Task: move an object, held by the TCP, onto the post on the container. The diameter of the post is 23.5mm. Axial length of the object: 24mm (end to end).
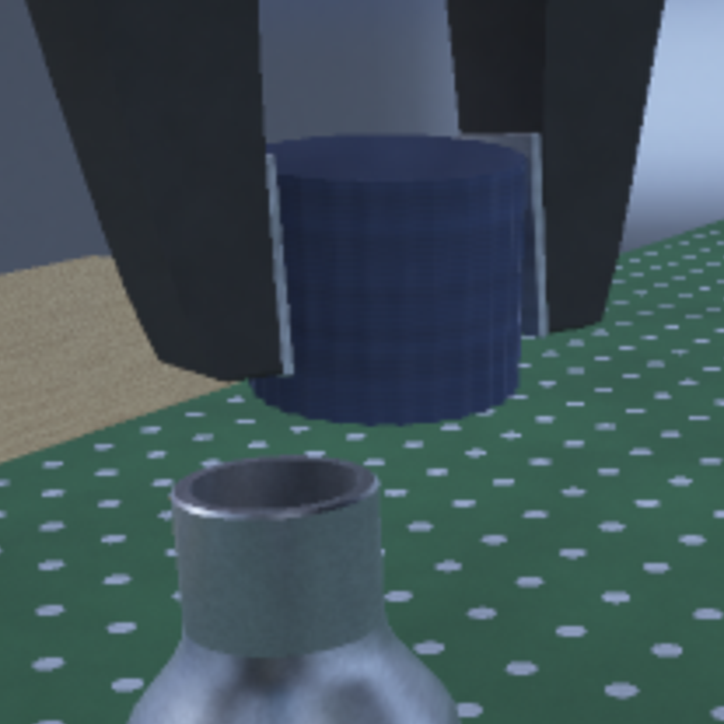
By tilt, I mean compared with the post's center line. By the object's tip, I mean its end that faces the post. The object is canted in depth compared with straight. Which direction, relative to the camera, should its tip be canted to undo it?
Toward the camera
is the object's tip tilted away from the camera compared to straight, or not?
yes
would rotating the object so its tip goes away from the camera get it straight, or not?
no
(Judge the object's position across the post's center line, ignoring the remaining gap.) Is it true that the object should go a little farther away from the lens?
Yes
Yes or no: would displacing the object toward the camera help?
No
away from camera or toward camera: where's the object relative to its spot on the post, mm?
toward camera, 2.6 mm
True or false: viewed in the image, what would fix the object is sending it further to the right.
False
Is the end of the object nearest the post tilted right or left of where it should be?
left
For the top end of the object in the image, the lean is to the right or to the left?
right
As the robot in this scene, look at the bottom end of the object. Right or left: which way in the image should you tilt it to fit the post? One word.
right
